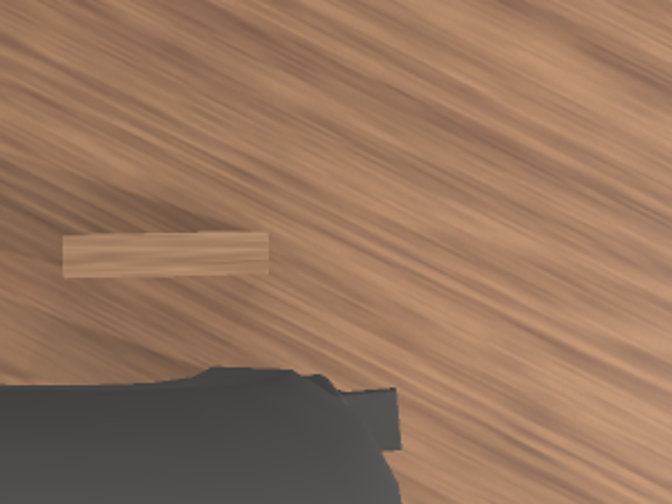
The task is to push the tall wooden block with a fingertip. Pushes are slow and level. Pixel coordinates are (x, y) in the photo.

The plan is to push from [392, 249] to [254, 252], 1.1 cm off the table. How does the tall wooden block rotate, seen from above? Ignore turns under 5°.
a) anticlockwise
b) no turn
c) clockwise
b
